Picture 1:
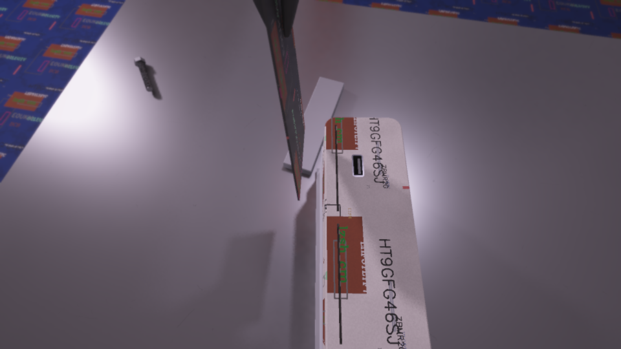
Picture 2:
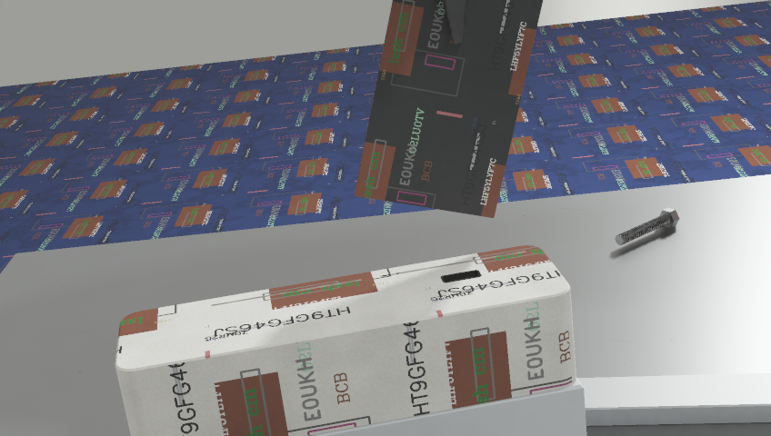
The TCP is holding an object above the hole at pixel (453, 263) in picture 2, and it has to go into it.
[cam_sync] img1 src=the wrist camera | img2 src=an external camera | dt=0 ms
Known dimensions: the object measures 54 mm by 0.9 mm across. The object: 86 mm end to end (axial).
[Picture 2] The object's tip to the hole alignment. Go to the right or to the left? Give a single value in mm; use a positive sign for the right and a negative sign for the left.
8.4
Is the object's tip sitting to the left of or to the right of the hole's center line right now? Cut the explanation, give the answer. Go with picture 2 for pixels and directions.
Left
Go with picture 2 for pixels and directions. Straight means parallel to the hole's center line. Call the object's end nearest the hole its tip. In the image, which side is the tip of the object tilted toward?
Left
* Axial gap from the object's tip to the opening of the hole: 16.3 mm
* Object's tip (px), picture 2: (424, 207)
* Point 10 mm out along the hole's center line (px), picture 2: (451, 238)
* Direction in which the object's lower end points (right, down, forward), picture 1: [0.09, 0.70, 0.71]
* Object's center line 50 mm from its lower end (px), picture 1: (288, 65)
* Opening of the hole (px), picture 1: (336, 165)
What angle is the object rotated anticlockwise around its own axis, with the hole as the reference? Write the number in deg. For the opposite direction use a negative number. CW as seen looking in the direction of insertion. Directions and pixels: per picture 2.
0
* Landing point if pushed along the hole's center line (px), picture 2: (429, 247)
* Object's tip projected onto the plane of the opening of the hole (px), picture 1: (302, 173)
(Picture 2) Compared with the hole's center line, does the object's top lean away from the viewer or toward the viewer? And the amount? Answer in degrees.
Away, 9°
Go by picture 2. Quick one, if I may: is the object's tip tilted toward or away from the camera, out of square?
Toward
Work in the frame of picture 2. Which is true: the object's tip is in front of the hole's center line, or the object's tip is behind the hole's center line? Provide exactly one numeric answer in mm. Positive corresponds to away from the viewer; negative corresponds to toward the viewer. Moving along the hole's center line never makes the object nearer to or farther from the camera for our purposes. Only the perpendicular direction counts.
18.0
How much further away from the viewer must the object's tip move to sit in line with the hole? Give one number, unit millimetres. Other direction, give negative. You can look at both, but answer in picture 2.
-18.0
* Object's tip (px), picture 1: (301, 159)
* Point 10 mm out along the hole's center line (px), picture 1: (338, 156)
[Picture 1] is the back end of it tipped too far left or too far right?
left
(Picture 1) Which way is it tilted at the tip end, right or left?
right
